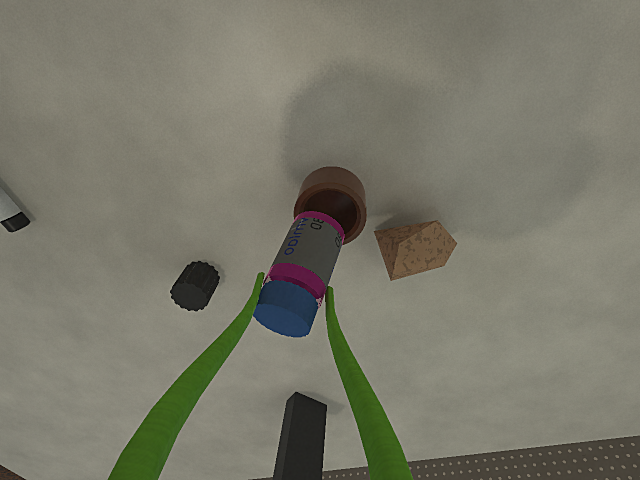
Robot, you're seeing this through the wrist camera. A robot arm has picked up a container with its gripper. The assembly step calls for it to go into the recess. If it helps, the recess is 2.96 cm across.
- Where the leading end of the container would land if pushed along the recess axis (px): (320, 222)

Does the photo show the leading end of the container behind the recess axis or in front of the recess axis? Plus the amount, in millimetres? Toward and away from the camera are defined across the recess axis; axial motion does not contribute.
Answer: Behind, 4.5 mm

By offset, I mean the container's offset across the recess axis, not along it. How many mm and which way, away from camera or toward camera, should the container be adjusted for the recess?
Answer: 4.5 mm toward the camera.
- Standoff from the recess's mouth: 5.9 mm

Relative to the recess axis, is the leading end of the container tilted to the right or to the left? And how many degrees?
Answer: Right, 11°

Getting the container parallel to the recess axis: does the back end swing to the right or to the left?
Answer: Right
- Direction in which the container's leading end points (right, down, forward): [0.30, -0.72, 0.62]

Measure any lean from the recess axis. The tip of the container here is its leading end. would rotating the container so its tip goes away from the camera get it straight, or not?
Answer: yes

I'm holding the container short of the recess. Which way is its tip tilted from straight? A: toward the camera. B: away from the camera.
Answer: A

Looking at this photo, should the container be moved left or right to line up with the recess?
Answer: It should be moved right.

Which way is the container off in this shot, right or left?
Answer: It's off to the left.
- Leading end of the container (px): (319, 228)
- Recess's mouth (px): (329, 216)
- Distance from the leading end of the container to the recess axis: 6.3 mm
